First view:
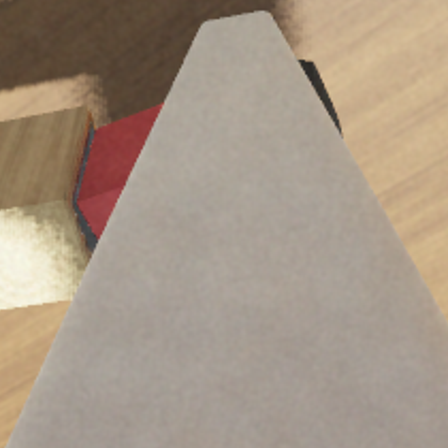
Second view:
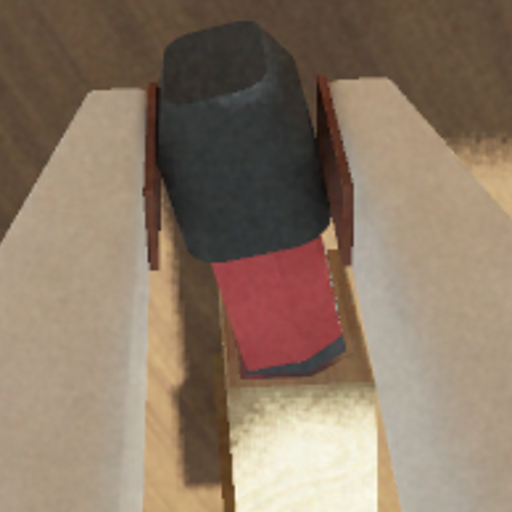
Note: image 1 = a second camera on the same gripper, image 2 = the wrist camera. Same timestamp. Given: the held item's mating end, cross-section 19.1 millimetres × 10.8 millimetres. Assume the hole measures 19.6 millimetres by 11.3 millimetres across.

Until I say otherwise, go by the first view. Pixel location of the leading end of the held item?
(102,193)
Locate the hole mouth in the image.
(94,194)
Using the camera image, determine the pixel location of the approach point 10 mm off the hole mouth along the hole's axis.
(162,182)
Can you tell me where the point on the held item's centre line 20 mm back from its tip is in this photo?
(233,147)
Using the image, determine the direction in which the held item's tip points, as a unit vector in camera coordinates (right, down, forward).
[-0.88, 0.36, 0.30]
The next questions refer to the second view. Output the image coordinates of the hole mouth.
(288,313)
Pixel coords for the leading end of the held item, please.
(289,305)
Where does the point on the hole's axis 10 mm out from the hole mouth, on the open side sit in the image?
(284,244)
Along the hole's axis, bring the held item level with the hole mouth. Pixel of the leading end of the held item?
(289,314)
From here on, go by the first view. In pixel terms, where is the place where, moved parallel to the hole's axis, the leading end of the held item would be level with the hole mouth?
(94,195)
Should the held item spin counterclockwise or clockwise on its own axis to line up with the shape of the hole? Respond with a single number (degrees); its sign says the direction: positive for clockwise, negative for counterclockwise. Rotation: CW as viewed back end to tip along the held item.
-1
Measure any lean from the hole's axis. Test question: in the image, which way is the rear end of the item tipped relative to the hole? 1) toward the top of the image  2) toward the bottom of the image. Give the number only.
1
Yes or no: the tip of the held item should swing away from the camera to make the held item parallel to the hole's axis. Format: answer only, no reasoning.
No
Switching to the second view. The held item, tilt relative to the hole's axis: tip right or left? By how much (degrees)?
11° right
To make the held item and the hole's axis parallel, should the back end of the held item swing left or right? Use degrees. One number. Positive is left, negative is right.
-11
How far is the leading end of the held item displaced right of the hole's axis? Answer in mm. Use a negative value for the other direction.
0.1
